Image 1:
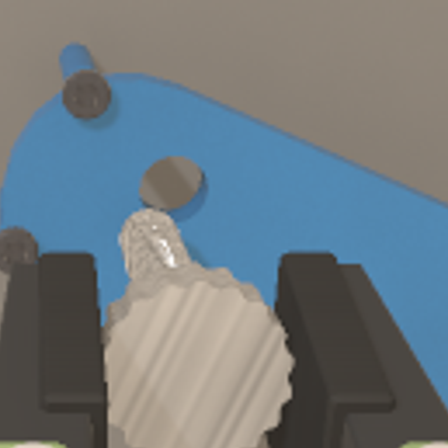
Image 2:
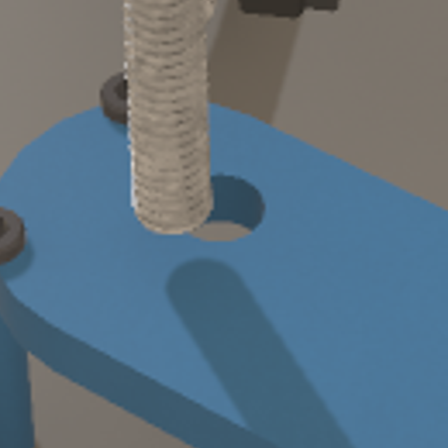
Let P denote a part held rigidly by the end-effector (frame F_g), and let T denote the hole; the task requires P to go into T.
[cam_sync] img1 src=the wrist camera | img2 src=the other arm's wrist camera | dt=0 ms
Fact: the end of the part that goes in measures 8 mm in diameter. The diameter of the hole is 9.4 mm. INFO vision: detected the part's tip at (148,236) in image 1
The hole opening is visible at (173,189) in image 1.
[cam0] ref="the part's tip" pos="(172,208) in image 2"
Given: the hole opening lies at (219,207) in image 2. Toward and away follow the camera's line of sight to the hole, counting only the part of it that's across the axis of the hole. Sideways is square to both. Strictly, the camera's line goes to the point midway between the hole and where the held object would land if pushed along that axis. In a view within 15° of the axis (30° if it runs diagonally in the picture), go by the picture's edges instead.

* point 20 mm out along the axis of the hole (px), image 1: (192,227)
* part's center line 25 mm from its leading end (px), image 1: (167,291)
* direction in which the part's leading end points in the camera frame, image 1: [0.00, -0.26, 0.96]
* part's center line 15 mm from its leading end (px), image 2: (168,101)
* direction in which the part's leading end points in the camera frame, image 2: [0.00, 0.77, 0.64]
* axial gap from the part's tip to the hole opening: 5 mm
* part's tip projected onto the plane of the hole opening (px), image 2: (173,241)
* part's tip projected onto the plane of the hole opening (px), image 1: (145,226)
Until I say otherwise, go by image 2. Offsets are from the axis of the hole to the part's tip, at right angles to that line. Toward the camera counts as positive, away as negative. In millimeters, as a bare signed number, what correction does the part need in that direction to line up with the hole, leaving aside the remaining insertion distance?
-4
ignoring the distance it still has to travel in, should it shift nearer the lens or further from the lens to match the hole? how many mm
further from the lens, 4 mm
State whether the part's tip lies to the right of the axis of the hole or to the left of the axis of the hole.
left
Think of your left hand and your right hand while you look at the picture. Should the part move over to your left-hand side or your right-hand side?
It should move over to the right-hand side.
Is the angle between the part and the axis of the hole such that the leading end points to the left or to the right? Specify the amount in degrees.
1° right
